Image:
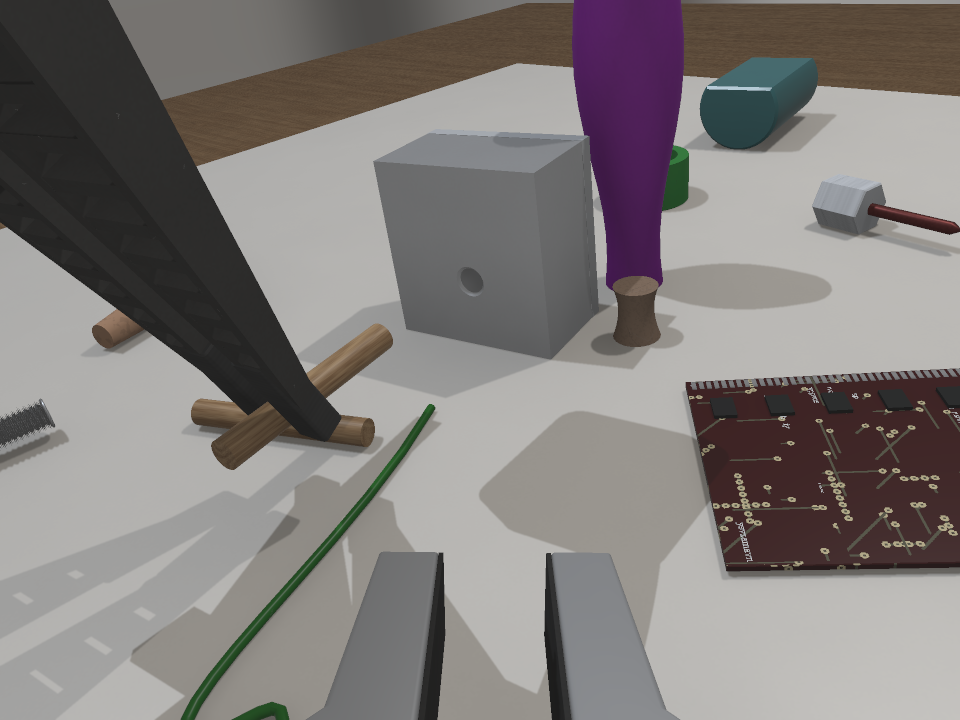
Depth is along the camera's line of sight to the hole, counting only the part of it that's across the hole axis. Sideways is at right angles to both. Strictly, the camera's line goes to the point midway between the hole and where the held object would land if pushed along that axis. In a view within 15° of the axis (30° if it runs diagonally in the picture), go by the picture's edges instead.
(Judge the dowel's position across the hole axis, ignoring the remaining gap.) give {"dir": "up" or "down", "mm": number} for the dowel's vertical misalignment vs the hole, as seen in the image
{"dir": "up", "mm": 3.0}

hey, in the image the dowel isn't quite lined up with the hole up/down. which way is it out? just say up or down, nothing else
up
